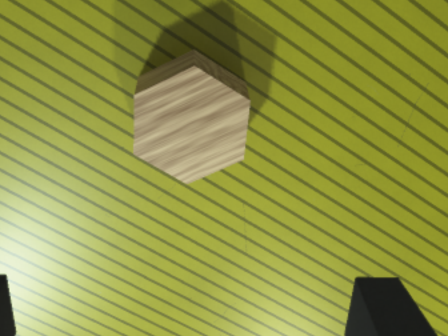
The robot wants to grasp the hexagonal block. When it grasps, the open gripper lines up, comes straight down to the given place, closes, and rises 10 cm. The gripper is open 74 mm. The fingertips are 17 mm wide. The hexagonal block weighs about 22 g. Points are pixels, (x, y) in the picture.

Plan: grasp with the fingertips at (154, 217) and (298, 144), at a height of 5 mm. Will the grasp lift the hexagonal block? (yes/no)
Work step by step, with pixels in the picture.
Way in: clear.
Between the pads: nothing. They close 5 mm to the side of it.
Answer: no
